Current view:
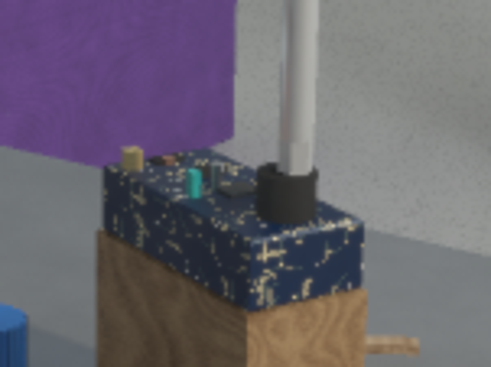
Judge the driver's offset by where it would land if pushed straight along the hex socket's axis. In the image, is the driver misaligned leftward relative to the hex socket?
No
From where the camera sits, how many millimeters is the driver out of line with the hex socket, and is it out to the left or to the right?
2.2 mm, to the right
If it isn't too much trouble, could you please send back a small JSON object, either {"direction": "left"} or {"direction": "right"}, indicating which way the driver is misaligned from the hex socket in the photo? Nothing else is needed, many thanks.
{"direction": "right"}
